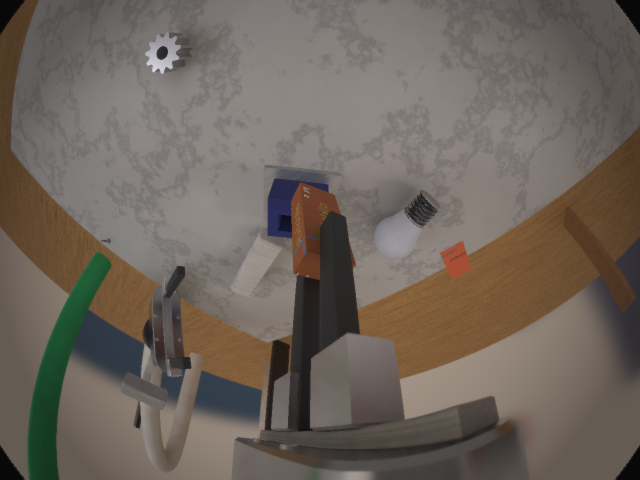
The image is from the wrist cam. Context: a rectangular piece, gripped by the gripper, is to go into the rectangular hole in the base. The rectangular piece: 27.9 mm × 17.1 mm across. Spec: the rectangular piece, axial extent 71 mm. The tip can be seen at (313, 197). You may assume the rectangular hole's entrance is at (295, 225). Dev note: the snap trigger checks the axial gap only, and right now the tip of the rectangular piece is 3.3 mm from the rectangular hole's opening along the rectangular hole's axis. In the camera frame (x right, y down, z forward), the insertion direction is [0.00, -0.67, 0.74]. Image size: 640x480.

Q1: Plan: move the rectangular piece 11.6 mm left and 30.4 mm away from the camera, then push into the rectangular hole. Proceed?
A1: Not yet. Tilt the rectangular piece's rear end 6° left, pivoting on its tip. Twist it 18° counterclockwise, as seen from its rear end. Then make that move, and slide it straight in.
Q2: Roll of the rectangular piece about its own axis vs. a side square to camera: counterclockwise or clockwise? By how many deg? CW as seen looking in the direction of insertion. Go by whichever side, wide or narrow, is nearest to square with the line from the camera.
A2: 33° clockwise
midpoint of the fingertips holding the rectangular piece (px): (319, 240)
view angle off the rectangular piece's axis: 31°
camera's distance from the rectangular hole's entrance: 19.7 cm
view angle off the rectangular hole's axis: 39°
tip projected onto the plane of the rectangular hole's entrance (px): (313, 195)
